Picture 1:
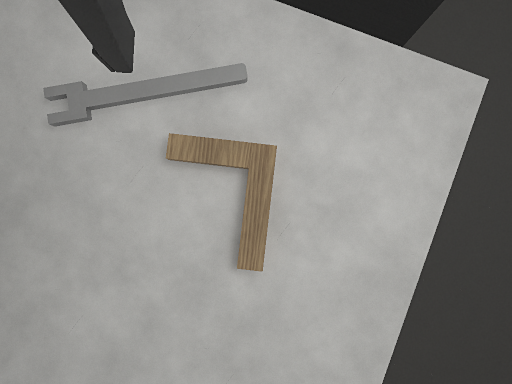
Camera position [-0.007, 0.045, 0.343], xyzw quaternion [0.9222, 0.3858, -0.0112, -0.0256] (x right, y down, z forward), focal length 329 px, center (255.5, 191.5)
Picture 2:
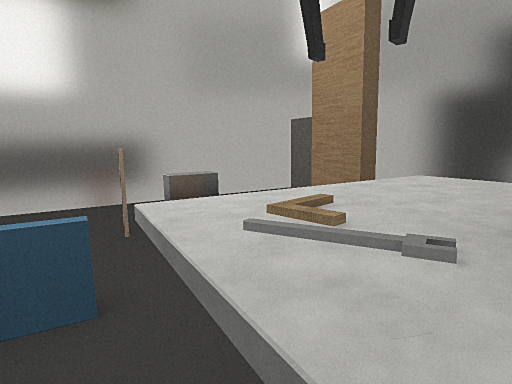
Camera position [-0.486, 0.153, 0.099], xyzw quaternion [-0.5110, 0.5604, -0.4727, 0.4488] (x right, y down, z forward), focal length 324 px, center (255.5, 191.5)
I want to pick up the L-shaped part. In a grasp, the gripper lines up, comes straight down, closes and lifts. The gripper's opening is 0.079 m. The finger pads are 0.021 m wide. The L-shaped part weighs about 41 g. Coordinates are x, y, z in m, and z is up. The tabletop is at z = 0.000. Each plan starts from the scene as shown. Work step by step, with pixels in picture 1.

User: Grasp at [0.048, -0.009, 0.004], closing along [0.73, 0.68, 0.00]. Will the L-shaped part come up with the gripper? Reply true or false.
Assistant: Open fingertips: [217, 283] and [295, 287]
Their height above the table: 0.004 m
Way in: clear.
Between the pads: nothing. They close 0.005 m to the side of it.
Answer: false

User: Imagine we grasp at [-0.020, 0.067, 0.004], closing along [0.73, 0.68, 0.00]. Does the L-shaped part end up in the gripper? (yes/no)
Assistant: Open fingertips: [224, 184] and [300, 187]
Their height above the table: 0.004 m
Way in: clear.
The fingers overlap it by 0.009 m from their tips.
Width at the pads: 0.027 m
Once gripped, the pads press on it head-on.
Weight: about 41 g
Center of mass: [238, 184], 0.022 m horizontally from the middle of where it's gripped
The pads can hold that.
Answer: yes

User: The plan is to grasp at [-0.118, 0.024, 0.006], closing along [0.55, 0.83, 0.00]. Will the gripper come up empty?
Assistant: Open fingertips: [128, 155] and [204, 141]
Their height above the table: 0.006 m
Way in: a finger hits the L-shaped part at [202, 137].
Answer: Yes.
